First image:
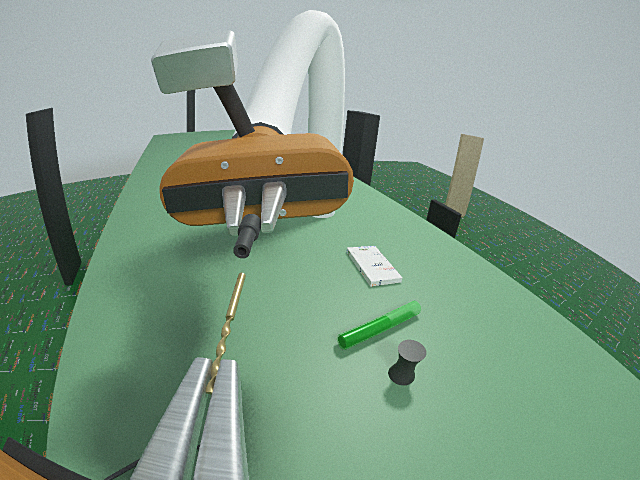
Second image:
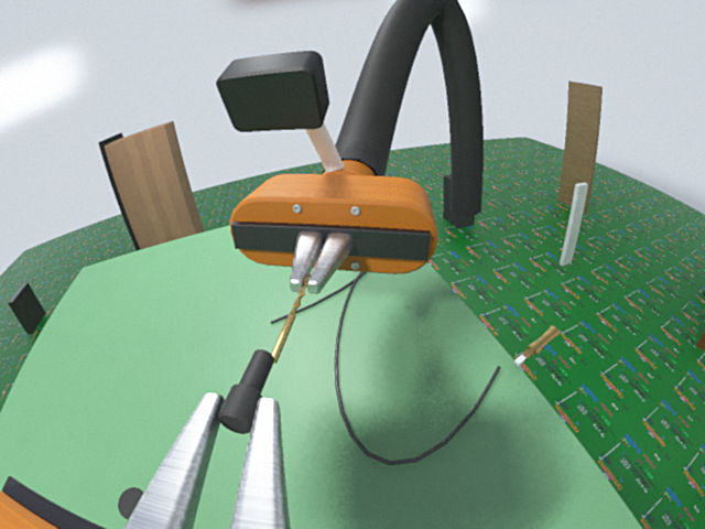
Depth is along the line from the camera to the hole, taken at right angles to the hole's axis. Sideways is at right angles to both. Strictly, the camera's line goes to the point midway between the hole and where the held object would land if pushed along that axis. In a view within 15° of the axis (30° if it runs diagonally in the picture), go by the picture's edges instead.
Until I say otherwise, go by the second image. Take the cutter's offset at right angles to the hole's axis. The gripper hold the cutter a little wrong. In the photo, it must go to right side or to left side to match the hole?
Left side
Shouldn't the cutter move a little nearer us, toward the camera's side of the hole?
Yes
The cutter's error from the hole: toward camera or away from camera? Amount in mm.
Away from camera, 7.5 mm.
